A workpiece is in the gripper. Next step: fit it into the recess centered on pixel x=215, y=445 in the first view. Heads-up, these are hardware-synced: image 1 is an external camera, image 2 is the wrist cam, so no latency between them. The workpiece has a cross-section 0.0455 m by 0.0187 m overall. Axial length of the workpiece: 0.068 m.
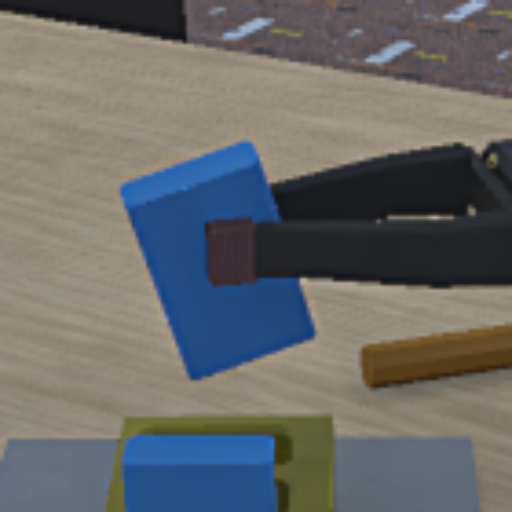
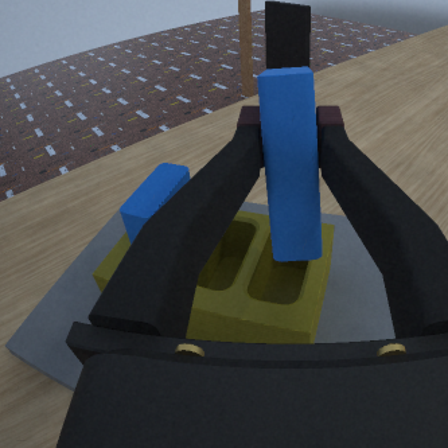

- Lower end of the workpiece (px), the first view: (249, 347)
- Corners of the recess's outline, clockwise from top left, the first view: (143, 428), (293, 427), (291, 462), (136, 463)
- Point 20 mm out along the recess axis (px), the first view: (213, 392)
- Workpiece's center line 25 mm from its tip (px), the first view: (228, 286)
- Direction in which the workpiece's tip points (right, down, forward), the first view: [0.25, 0.78, 0.57]
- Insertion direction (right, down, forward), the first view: [0.00, 0.88, 0.48]
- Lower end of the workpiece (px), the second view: (297, 233)
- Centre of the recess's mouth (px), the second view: (282, 260)
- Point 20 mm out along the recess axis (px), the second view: (282, 232)
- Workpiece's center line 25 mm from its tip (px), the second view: (293, 178)
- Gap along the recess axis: 32.3 mm
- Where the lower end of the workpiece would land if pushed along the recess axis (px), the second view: (296, 281)
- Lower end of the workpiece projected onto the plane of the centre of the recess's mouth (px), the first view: (252, 431)
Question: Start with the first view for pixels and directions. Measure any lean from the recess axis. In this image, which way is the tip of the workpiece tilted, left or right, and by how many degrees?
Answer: Right, 15 degrees
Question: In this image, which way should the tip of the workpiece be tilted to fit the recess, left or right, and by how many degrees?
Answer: Left, 15 degrees
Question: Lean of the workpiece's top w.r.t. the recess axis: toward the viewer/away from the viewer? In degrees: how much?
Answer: 6° toward
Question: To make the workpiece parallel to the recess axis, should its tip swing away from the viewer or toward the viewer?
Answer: Toward
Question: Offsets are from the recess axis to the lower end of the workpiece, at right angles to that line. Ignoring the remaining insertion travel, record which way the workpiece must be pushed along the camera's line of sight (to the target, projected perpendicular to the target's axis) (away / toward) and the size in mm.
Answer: Toward, 8.9 mm
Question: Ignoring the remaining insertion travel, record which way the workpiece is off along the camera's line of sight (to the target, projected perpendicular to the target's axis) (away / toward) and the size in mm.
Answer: Away, 8.9 mm
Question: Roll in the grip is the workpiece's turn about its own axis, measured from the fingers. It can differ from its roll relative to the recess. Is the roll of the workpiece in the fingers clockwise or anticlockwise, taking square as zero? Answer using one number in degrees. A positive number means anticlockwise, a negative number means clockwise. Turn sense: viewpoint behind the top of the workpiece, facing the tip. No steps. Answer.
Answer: -1
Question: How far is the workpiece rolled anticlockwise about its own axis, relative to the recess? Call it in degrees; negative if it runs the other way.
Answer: 13
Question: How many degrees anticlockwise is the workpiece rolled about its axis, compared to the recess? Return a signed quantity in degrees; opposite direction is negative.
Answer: 13
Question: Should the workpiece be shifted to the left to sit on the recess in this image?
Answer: Yes
